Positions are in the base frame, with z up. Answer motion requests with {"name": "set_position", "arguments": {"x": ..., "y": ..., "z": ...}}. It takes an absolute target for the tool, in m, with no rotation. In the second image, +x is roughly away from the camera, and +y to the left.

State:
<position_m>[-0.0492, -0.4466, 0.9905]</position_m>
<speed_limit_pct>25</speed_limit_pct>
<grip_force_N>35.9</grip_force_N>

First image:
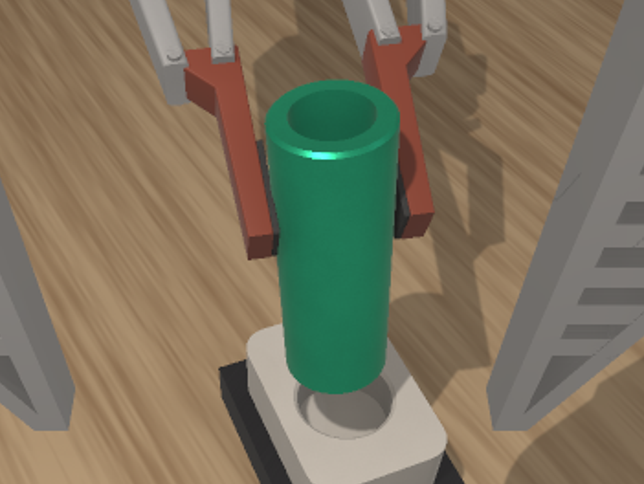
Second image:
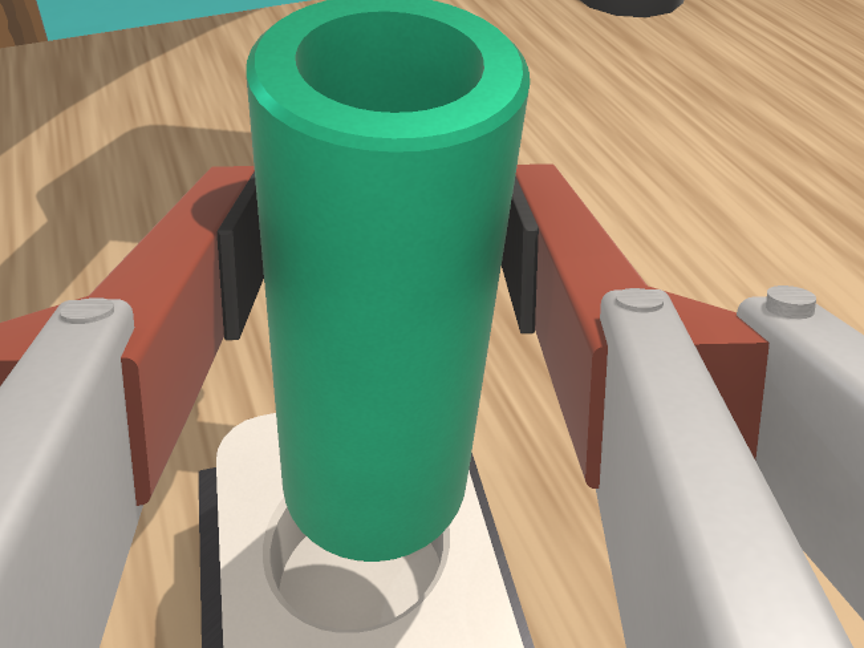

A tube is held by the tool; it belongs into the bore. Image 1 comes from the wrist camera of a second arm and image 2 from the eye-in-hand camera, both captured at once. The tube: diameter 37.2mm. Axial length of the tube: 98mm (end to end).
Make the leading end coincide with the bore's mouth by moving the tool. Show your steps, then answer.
Now at [-0.0492, -0.4466, 0.9905]
Move by [0.0009, 0.0051, -0.0254]
x: -0.0492 + 0.0009 = -0.0483
y: -0.4466 + 0.0051 = -0.4415
z: 0.9905 - 0.0254 = 0.9651
Final answer: {"name": "set_position", "arguments": {"x": -0.0483, "y": -0.4415, "z": 0.9651}}
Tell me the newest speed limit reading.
25%
